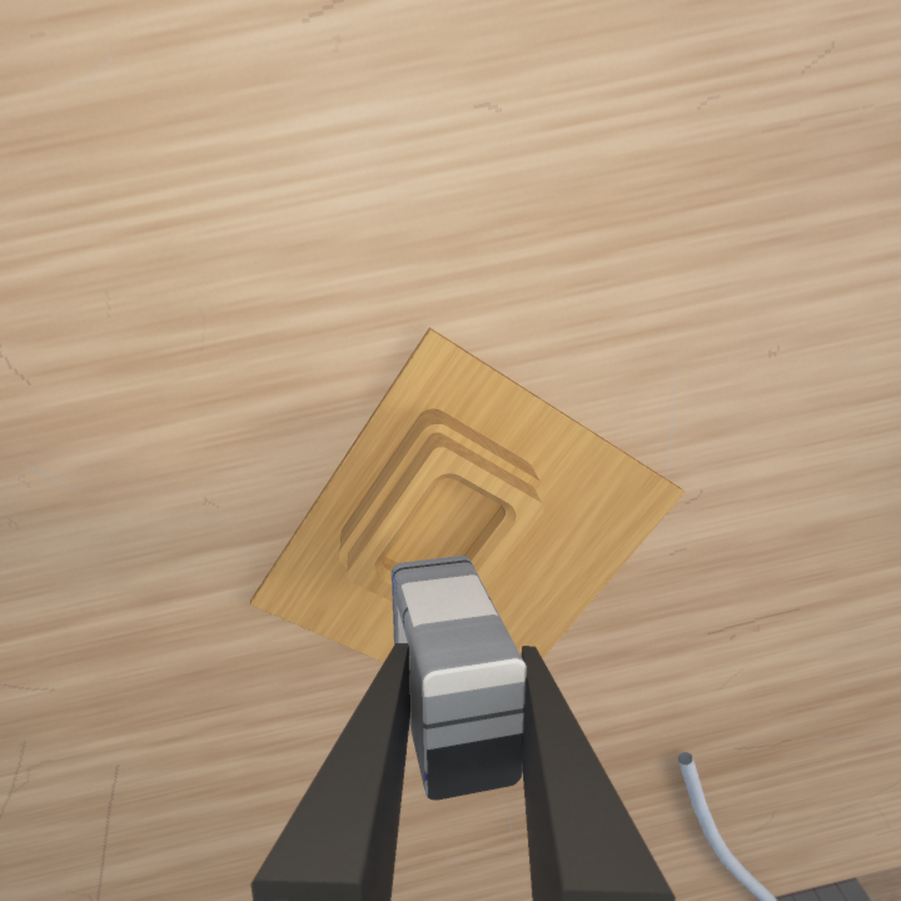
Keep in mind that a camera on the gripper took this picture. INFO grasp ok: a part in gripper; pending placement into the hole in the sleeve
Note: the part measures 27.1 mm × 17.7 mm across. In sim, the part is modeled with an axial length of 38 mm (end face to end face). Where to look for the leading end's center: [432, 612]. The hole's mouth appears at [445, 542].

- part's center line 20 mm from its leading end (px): [452, 668]
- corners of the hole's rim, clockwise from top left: [445, 477], [511, 514], [444, 602], [378, 570]
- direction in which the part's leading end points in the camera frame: [-0.22, -0.32, 0.92]
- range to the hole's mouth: 15.2 cm
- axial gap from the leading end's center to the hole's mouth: 10 mm
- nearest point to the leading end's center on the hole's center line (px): [450, 567]
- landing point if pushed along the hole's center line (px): [428, 585]
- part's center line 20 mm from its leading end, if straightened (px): [441, 676]
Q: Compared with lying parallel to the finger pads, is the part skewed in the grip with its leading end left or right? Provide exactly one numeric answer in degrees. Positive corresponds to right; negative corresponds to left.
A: -14.5
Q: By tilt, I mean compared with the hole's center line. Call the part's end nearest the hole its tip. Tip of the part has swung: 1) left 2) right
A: 1
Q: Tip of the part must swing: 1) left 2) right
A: 2
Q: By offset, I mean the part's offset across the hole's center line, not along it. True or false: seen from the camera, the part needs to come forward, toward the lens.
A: True
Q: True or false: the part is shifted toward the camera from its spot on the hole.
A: False
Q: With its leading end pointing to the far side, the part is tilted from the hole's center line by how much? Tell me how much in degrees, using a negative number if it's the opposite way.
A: 4.0
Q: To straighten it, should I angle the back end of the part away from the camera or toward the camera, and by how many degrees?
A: Away from the camera, 4.0 degrees
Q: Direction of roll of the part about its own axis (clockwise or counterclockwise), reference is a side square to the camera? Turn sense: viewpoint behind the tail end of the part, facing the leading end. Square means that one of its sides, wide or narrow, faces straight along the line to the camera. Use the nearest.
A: clockwise
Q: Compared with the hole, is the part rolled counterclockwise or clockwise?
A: counterclockwise
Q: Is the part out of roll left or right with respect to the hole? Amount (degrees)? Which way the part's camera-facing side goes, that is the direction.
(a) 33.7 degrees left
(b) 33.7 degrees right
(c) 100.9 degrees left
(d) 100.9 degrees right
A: a
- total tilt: 7.8 degrees
